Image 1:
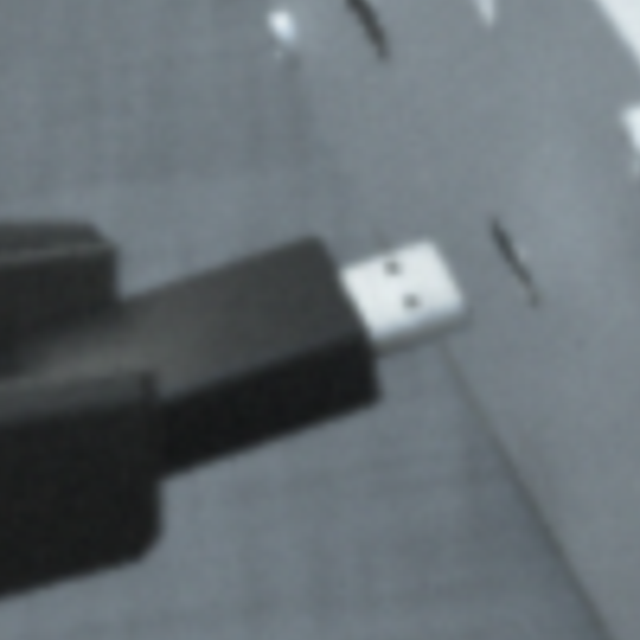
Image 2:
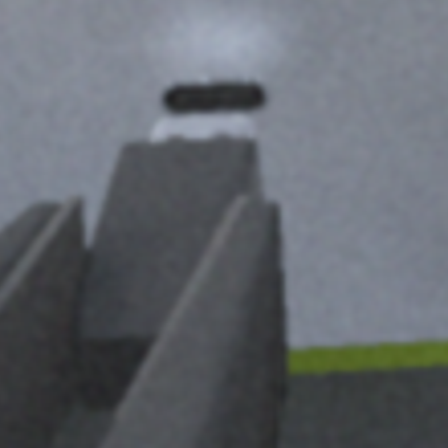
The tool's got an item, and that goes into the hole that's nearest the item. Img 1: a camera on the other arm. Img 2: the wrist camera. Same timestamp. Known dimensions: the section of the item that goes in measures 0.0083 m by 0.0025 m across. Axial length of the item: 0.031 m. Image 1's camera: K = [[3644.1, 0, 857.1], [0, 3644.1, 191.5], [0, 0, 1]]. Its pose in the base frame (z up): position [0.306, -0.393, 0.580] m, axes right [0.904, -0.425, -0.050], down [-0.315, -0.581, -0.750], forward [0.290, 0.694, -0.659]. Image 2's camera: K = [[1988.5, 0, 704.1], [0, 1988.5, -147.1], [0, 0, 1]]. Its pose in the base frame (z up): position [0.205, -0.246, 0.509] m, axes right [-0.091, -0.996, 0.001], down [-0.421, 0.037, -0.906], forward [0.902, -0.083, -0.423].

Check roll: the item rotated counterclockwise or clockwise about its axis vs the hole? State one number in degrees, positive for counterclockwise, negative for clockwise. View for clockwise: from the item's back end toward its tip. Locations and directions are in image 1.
0.0
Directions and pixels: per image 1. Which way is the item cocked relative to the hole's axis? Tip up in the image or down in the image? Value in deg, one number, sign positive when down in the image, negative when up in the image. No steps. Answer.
0.0
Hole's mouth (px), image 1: [515, 262]
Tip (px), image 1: [451, 283]
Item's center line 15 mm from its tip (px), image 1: [235, 357]
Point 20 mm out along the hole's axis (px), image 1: [229, 361]
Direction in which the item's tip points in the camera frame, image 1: [0.90, -0.31, 0.29]
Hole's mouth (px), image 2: [214, 98]
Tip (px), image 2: [205, 127]
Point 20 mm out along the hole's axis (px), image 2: [180, 237]
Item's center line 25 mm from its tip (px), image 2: [158, 315]
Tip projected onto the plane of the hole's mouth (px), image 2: [212, 98]
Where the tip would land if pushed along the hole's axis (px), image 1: [514, 261]
